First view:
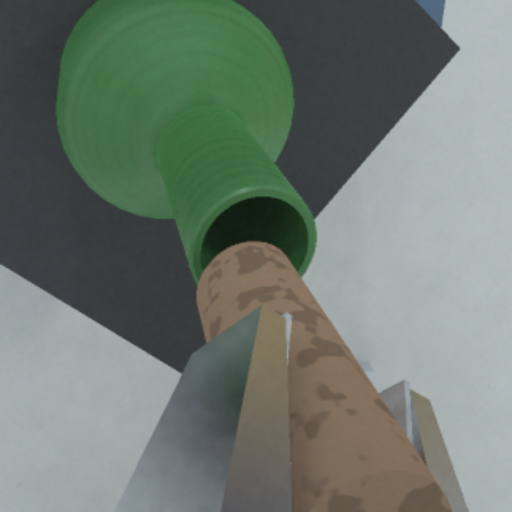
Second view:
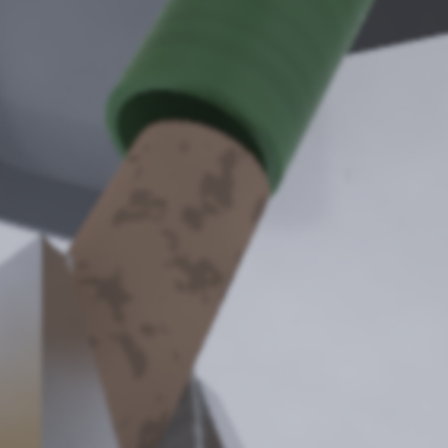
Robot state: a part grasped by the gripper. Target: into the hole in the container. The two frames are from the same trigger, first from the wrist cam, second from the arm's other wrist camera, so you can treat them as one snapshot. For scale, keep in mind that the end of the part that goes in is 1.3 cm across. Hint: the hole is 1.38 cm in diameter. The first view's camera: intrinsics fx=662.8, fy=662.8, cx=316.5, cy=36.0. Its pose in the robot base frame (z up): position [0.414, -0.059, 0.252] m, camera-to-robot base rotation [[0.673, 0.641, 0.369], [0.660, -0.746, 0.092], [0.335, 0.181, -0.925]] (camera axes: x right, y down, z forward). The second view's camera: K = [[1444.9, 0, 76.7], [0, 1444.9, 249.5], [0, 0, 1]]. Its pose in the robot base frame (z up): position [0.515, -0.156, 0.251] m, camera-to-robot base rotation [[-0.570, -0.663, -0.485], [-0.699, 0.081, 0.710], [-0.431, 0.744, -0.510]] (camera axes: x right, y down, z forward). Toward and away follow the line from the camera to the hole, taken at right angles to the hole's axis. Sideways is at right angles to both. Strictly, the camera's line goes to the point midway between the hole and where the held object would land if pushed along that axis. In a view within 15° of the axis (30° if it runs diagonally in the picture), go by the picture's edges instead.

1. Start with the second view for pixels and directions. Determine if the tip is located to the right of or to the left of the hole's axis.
right
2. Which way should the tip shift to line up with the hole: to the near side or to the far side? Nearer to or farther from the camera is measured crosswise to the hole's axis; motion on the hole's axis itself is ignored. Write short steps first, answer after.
The second view: tip at (201, 173), hole at (190, 148)
The first view: tip at (246, 288), hole at (255, 248)
Let g be the gap along the axis, d the offset away from the second view's camera, and s the offset to the right in the second view
s ≈ 1.8 mm
In the second view it looks 1.3 mm out along the axis: 0.81 g + 0.59 d - 0.01 s = 1.3
In the first view it looks 3.4 mm out along the axis: 0.52 g - 0.73 d - 0.44 s = 3.4
Solving: g = 3.8 mm, d = -3.0 mm
Final answer: far side
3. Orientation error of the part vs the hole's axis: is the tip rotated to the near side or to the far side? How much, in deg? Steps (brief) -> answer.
If it were straight, the part would be seen about 54° from end-on
It's seen about 54° from end-on
Its rear end leans 54 - 54 = 0°
Final answer: 0°
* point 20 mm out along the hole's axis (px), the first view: (307, 347)
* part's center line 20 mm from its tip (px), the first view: (298, 405)
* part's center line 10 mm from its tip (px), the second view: (151, 265)
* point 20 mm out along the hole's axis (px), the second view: (89, 331)
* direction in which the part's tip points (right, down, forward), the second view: [0.43, -0.74, 0.51]
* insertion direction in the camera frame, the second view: [0.43, -0.74, 0.51]
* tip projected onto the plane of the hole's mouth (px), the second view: (219, 140)
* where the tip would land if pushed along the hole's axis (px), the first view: (239, 271)
